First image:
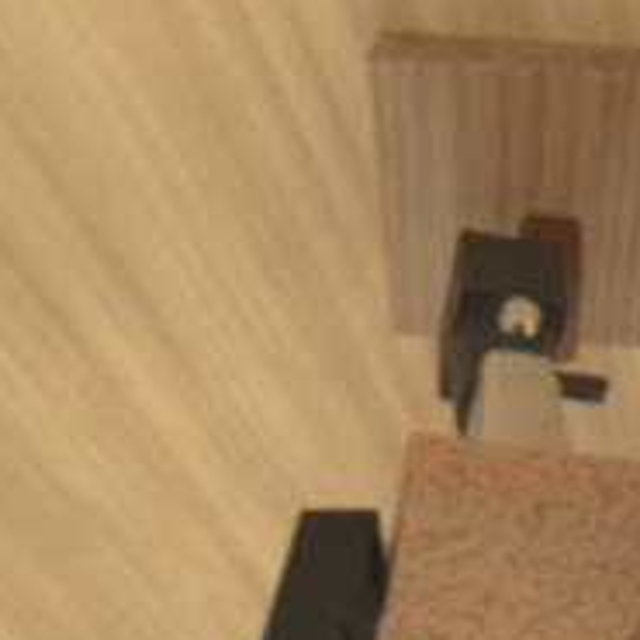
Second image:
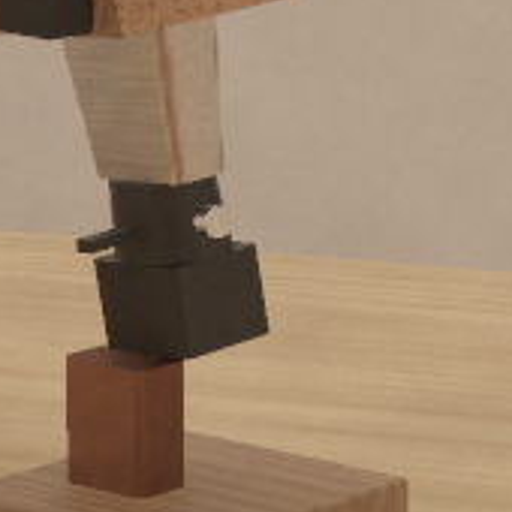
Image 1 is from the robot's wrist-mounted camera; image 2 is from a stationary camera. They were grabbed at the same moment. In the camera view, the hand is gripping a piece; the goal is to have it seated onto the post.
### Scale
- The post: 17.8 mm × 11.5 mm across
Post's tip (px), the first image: (547, 321)
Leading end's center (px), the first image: (497, 294)
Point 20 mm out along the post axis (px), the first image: (545, 390)
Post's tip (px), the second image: (124, 357)
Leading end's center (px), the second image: (188, 340)
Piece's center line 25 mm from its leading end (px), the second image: (164, 193)
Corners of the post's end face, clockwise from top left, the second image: (59, 356), (109, 343), (189, 359), (139, 372)
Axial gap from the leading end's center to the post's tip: 2 mm
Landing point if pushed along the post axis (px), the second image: (189, 353)
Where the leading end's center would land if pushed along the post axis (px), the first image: (498, 287)
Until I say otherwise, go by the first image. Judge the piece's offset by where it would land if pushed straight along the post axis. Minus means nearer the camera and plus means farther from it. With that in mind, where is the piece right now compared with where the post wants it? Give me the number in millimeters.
-6 mm
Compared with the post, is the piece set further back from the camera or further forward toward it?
Further forward
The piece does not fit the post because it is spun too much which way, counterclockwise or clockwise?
clockwise
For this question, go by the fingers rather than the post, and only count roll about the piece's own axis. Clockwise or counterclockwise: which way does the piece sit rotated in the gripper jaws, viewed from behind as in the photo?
Clockwise
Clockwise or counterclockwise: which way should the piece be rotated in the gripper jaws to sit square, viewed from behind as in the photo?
Counterclockwise
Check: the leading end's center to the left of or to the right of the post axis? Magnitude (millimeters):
Left, 9 mm
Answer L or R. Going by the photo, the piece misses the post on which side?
L
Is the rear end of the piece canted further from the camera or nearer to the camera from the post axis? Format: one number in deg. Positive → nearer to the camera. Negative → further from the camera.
-7
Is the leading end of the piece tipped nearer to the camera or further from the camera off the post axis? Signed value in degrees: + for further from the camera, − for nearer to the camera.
-7
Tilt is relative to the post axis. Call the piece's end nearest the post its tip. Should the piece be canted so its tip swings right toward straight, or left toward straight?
Right
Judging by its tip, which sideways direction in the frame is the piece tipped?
Left
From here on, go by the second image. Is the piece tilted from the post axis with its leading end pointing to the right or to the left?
Right
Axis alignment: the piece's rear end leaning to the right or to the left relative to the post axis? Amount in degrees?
Left, 9 degrees
